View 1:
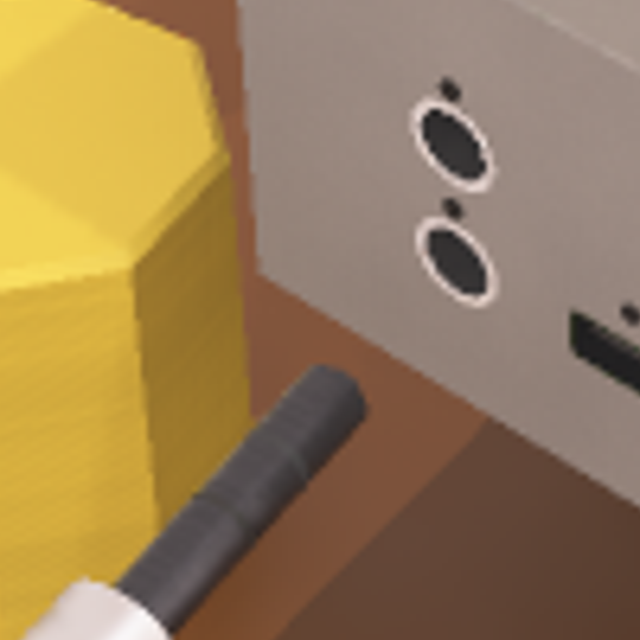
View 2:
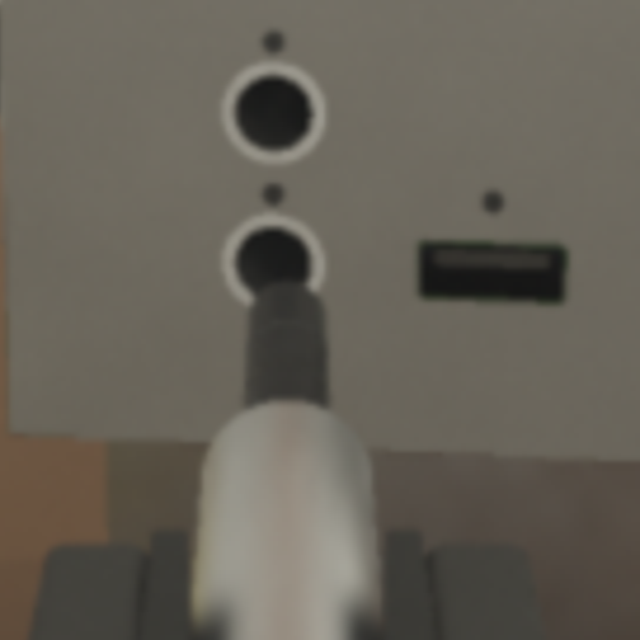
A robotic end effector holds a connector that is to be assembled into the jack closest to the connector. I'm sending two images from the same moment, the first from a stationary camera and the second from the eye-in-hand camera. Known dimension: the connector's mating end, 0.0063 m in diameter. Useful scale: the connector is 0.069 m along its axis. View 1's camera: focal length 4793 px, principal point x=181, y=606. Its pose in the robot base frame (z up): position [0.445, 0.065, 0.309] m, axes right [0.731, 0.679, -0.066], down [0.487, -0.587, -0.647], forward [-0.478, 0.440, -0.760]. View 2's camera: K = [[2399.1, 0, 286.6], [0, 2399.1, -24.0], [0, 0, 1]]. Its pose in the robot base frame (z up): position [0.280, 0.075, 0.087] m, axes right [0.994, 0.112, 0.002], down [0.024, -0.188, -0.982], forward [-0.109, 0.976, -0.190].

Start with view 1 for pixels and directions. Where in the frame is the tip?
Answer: x=342, y=387

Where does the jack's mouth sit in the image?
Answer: x=456, y=261

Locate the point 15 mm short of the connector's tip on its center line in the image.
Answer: x=234, y=508

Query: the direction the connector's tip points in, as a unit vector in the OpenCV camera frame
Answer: [0.59, -0.67, 0.46]

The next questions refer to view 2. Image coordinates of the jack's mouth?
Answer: x=273, y=263

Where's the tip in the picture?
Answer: x=287, y=314

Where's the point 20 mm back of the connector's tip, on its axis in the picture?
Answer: x=287, y=418

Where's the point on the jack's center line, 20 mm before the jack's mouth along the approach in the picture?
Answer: x=243, y=341

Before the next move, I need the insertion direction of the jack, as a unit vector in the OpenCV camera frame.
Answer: [0.11, -0.19, 0.98]

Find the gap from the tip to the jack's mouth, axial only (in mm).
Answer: 18

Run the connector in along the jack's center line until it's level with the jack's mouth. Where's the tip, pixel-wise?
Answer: x=310, y=247

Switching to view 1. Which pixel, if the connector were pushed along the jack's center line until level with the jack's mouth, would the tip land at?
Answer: x=485, y=265

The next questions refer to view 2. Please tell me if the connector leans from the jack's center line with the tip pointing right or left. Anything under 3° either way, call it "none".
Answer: Left

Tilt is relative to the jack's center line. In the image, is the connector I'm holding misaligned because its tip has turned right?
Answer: No

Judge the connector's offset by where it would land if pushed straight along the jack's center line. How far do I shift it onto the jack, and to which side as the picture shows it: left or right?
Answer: 2 mm to the left

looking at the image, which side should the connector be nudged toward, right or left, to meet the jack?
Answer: left

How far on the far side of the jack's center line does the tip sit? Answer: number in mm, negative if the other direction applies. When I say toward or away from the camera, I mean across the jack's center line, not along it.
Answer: -3

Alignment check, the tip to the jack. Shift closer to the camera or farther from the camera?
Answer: Farther

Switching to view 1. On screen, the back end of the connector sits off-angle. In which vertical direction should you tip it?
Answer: Up
